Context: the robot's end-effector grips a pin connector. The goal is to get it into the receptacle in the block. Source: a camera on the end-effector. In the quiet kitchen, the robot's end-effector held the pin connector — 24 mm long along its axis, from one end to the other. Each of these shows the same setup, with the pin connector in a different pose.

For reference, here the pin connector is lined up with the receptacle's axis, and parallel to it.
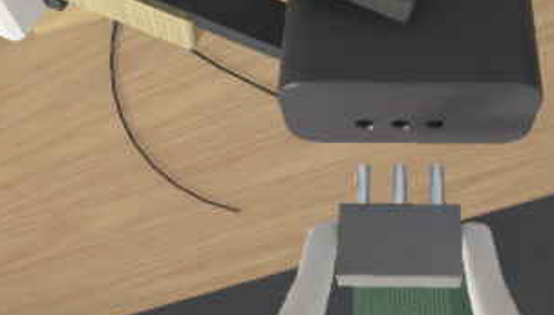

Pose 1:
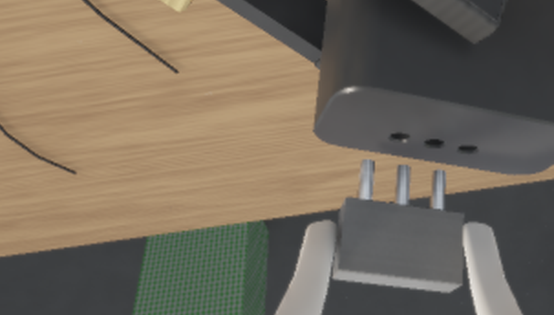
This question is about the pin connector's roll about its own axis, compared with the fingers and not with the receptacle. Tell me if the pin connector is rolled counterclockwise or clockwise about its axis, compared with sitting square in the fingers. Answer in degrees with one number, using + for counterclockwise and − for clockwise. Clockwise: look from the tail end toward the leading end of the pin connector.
-12
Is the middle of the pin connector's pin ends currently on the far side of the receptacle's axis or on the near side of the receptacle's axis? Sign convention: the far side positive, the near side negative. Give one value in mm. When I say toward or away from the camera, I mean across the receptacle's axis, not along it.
2.2
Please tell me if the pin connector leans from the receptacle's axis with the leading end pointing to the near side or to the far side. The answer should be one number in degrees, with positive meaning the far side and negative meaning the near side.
-1
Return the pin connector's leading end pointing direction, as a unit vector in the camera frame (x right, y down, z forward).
[0.07, -0.87, 0.48]

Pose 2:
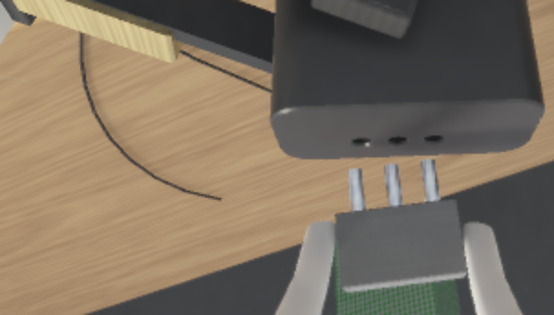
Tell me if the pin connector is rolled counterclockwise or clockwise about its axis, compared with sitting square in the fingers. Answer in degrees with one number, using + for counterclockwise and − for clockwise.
3
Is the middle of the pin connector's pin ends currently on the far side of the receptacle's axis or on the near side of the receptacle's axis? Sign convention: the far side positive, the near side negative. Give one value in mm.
0.1
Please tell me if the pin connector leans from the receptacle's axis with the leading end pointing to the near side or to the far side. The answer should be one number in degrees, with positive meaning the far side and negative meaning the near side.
-4
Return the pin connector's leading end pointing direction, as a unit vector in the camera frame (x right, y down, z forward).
[-0.11, -0.91, 0.40]

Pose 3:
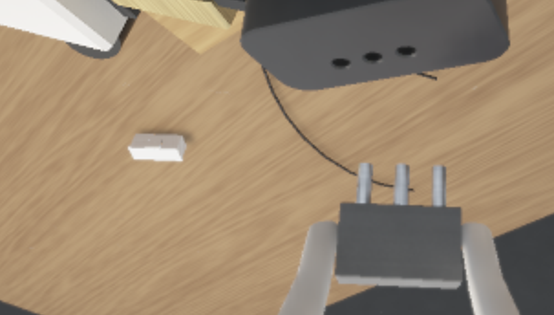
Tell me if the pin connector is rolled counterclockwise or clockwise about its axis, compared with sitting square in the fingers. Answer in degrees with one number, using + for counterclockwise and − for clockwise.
0
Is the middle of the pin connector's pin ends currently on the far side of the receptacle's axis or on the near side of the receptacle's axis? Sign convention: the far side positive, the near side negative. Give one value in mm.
7.6
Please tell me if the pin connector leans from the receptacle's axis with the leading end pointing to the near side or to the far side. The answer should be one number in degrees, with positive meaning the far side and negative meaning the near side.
-2
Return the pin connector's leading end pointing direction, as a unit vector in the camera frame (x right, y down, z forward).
[0.04, -0.89, 0.45]

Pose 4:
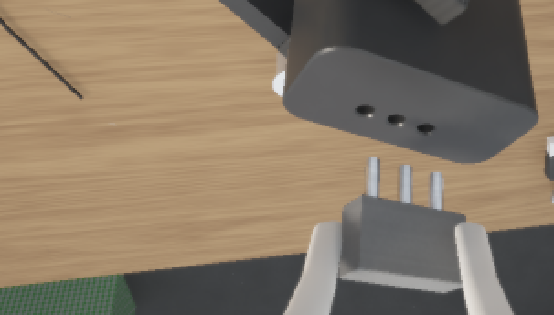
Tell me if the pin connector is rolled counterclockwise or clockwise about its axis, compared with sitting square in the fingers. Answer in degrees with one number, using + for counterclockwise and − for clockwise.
-30
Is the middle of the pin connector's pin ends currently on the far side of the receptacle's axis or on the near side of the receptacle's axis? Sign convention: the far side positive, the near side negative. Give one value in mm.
-0.3
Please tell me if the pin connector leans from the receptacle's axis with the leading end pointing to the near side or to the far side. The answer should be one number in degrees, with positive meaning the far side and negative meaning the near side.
-6
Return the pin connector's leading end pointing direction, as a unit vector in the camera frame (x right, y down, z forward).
[0.02, -0.86, 0.51]

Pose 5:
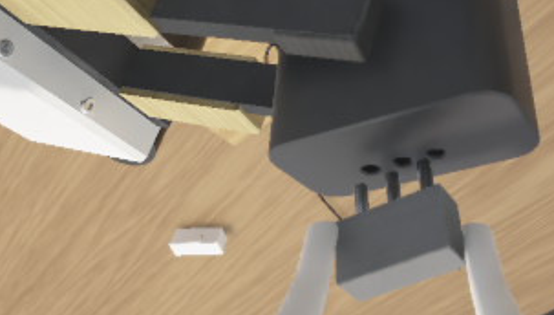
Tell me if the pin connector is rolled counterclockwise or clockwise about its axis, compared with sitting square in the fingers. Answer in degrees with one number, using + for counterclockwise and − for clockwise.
28
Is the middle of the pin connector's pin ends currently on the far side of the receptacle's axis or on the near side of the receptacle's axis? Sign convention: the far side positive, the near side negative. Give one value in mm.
3.0
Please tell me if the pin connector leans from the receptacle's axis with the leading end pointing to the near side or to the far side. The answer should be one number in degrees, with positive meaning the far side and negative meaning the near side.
11
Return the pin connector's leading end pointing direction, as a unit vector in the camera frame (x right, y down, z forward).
[-0.08, -0.70, 0.71]

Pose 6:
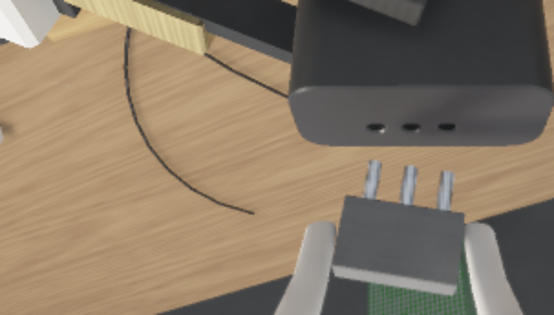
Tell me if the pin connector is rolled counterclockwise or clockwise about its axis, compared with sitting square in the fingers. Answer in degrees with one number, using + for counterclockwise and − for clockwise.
0
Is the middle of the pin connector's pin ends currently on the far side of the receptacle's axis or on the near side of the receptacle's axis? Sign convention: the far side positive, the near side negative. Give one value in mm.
0.0
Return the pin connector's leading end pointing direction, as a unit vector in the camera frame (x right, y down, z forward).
[0.16, -0.85, 0.50]

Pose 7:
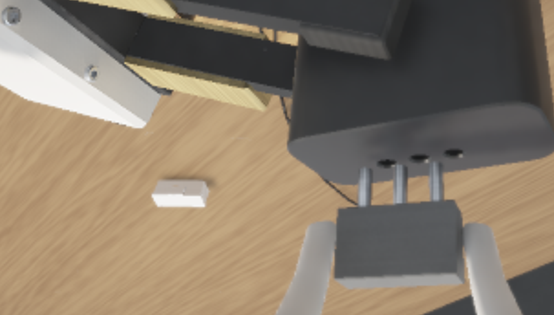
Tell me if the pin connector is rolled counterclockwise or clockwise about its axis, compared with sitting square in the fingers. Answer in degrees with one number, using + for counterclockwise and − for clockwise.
14
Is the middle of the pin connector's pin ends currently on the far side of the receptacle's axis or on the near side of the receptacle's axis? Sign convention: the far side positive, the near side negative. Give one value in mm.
-1.7
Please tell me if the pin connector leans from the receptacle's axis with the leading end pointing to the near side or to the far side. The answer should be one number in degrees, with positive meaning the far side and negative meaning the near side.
0
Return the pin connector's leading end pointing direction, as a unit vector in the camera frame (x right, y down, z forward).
[0.02, -0.86, 0.51]
